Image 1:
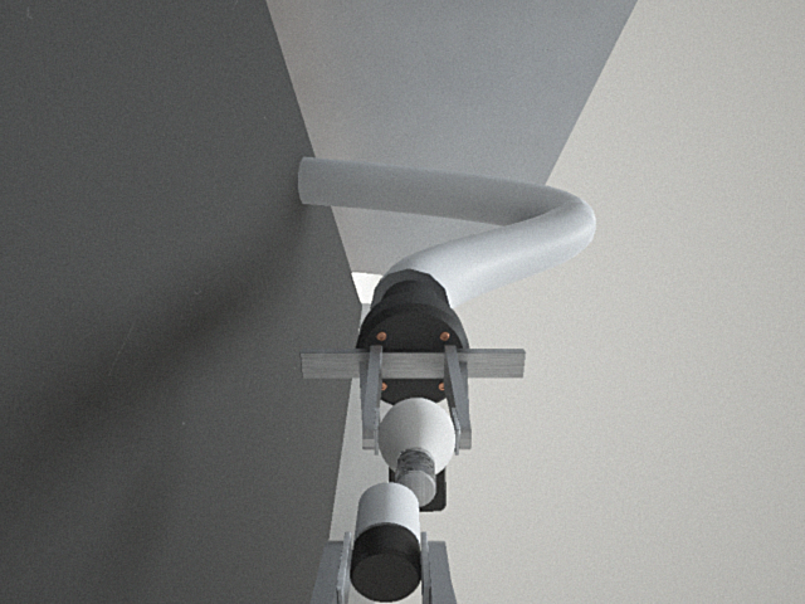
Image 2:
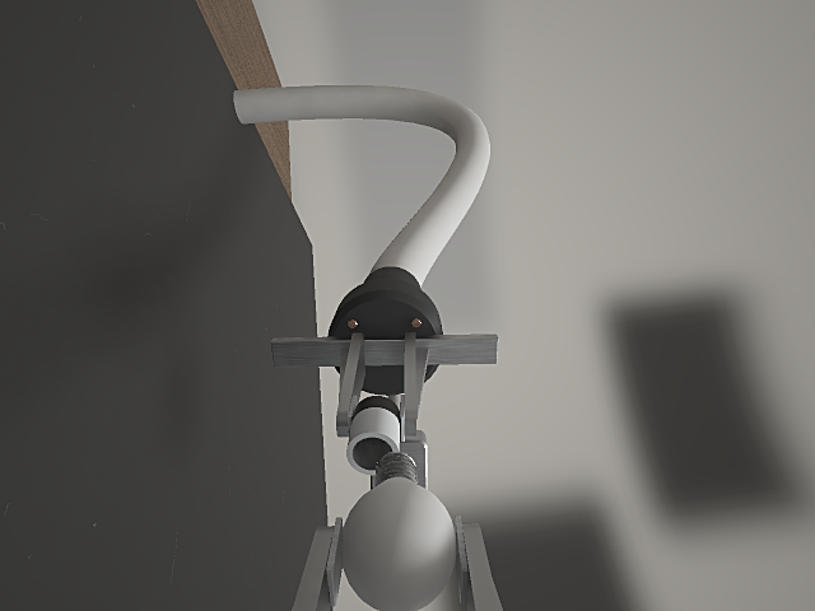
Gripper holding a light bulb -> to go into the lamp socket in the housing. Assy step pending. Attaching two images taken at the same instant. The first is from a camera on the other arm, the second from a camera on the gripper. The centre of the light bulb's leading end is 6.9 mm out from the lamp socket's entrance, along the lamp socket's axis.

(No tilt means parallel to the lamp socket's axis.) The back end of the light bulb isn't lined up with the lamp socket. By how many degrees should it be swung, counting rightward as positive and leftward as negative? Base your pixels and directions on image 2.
-2°

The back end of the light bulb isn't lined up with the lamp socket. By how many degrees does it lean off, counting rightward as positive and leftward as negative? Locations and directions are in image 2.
+2°

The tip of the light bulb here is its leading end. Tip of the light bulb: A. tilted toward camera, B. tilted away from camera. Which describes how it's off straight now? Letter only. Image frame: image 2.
B

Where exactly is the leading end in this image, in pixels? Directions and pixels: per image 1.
(414, 489)

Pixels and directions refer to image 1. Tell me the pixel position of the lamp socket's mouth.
(388, 506)

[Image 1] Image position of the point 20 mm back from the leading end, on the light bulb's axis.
(416, 454)

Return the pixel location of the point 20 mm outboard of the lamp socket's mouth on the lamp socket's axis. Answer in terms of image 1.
(390, 463)

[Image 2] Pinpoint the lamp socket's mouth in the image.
(372, 454)

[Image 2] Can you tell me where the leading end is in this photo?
(396, 468)

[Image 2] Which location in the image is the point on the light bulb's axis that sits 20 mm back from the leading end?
(397, 511)

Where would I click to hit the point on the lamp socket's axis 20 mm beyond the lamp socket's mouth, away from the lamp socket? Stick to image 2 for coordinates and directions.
(367, 497)

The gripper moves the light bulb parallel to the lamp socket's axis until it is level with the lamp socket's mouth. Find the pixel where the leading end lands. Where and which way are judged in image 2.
(396, 454)

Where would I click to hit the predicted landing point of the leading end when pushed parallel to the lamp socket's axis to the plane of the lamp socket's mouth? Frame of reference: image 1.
(415, 506)

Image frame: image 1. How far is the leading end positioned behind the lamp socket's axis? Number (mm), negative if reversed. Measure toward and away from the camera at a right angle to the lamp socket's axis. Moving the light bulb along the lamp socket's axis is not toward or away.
-0.3
